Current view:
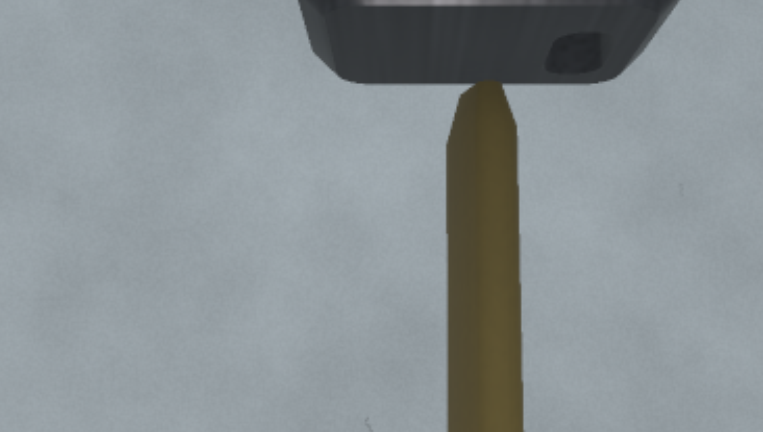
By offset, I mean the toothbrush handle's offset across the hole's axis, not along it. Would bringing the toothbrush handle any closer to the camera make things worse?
No
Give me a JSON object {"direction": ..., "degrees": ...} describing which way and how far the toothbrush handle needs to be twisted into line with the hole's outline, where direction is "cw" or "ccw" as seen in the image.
{"direction": "ccw", "degrees": 20}
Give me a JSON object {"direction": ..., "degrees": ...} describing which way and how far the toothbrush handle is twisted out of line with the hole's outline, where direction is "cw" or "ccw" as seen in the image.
{"direction": "cw", "degrees": 20}
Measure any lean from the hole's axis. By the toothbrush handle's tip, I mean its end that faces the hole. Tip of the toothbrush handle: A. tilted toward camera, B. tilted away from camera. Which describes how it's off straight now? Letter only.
B
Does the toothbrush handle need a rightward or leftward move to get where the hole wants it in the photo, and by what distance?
Rightward, 7.8 mm
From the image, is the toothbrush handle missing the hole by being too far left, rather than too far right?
Yes
